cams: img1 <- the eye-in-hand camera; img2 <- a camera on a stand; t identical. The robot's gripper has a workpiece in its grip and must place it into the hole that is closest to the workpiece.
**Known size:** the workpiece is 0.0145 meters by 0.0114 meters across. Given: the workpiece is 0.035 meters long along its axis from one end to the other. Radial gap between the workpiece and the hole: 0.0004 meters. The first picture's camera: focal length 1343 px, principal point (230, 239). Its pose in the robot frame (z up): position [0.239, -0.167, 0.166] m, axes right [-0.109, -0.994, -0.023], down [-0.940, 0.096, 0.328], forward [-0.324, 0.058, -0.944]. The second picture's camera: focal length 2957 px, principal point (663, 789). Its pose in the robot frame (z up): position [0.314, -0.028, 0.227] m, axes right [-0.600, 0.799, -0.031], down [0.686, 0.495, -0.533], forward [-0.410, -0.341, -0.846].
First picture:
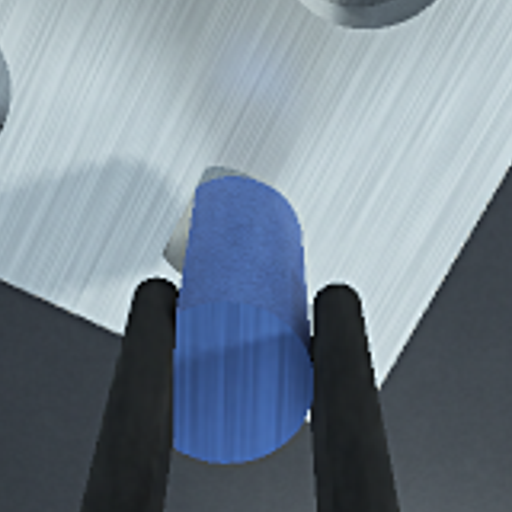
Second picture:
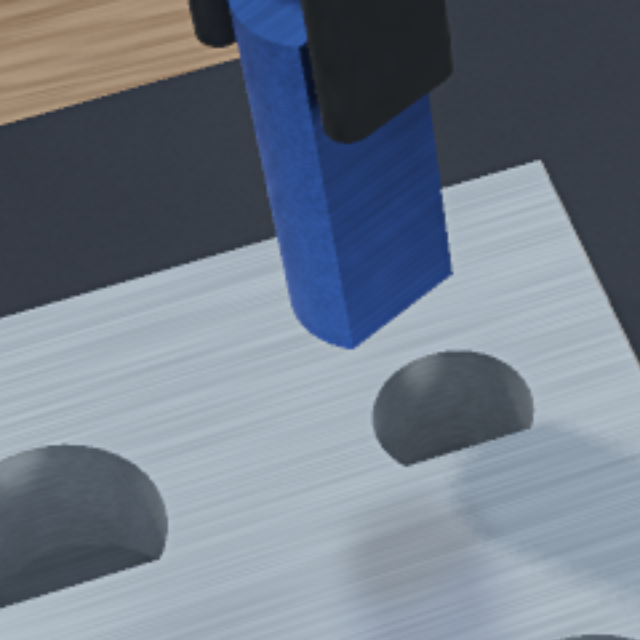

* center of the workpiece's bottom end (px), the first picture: (234, 241)
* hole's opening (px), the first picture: (217, 227)
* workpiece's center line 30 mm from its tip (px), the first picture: (227, 358)
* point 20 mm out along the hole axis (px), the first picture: (211, 286)
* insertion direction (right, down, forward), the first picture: [0.02, -0.33, 0.94]
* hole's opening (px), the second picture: (453, 412)
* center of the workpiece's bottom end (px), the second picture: (371, 287)
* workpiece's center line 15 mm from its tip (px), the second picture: (351, 165)
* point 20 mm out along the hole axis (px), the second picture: (432, 267)
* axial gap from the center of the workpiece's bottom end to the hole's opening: 20 mm
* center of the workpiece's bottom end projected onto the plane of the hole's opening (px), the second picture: (395, 430)
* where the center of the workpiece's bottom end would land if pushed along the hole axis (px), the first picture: (237, 187)
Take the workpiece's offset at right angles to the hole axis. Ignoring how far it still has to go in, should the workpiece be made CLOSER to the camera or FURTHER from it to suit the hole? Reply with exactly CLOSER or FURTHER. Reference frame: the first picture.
FURTHER
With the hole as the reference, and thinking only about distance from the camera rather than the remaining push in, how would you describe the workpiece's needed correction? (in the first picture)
Further from the camera
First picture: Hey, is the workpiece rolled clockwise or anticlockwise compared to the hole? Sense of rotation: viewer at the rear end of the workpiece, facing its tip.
anticlockwise
